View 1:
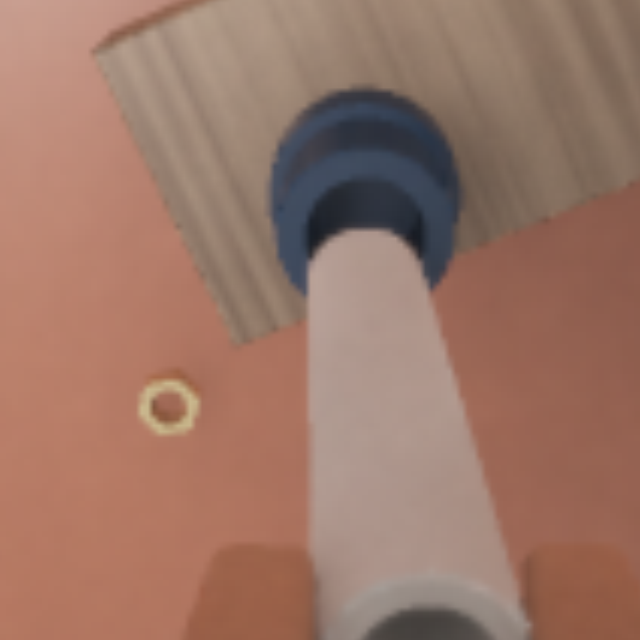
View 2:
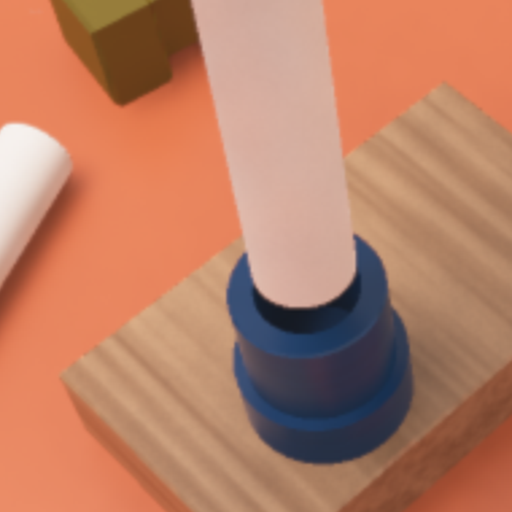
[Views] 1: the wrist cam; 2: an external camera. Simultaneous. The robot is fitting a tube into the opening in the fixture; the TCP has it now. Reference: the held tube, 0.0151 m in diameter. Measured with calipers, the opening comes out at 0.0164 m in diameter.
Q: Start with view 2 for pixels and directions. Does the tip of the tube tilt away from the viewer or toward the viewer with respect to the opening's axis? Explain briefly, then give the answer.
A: If it were straight, the tube would be seen about 34° from end-on
It's seen about 38° from end-on
Its tail end leans 38 - 34 = 4° away from the viewer, so its tip points toward the viewer
Answer: toward

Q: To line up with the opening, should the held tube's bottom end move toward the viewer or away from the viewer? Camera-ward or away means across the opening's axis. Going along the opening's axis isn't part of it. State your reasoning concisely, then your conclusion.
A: View 2: tip at (304, 265), opening at (306, 287)
View 1: tip at (365, 285), opening at (365, 236)
Let g be the gap along the axis, d the offset away from view 2's camera, and s the offset to the right in view 2
s ≈ 0.3 mm
In view 2 it looks 3.2 mm out along the axis: 0.55 g + 0.83 d = 3.2
In view 1 it looks 6.3 mm out along the axis: 0.29 g - 0.95 d + 0.15 s = 6.3
Solving: g = 10.8 mm, d = -3.3 mm
Answer: away
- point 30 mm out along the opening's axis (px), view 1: (367, 310)
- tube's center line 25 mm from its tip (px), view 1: (374, 341)
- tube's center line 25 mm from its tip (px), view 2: (283, 149)
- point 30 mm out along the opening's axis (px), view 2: (280, 167)
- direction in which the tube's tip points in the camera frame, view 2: [-0.01, 0.59, 0.80]
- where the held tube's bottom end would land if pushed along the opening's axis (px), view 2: (312, 305)
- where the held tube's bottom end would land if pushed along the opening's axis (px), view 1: (364, 259)

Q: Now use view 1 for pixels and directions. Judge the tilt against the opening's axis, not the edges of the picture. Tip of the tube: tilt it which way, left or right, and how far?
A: 2° to the right

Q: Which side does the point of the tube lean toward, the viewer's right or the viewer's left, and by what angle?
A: The viewer's left, 2°
